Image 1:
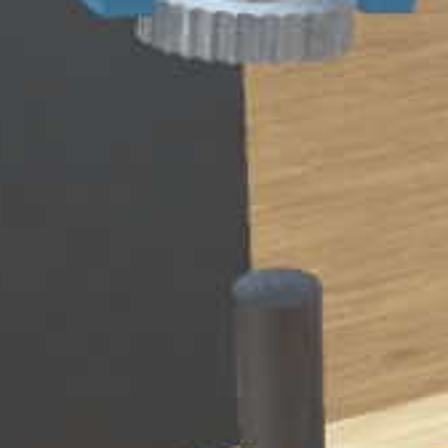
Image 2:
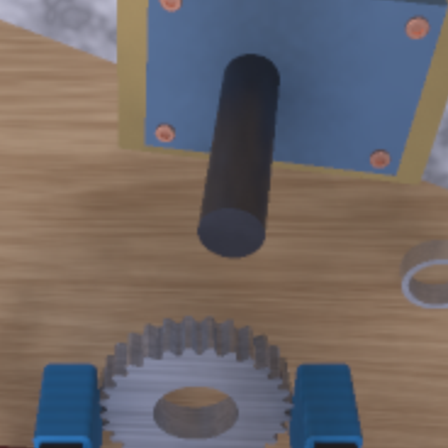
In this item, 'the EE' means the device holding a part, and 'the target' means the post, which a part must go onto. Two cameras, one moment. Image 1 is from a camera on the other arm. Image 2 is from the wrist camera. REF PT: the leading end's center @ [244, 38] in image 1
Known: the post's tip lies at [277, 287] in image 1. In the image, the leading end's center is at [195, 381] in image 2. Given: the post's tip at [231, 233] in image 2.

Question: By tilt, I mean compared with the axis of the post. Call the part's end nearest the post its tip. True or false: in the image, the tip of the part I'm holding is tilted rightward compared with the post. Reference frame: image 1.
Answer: False
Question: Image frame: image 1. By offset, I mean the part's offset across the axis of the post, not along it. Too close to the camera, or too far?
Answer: Too far.
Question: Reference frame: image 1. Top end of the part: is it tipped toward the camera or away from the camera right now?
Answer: away
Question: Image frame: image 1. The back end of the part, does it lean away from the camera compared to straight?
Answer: Yes
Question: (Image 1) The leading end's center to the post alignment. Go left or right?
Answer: right
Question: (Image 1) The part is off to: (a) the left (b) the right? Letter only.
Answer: a
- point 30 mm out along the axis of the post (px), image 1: [271, 109]
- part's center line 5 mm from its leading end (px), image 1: [246, 5]
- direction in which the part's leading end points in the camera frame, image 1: [-0.05, 0.95, 0.31]
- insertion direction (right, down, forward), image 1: [0.06, 0.91, 0.41]
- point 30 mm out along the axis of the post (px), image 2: [216, 348]
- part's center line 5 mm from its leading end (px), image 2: [195, 404]
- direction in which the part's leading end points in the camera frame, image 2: [0.00, -0.70, 0.71]
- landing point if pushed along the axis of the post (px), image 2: [218, 219]
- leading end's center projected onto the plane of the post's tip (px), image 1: [253, 280]
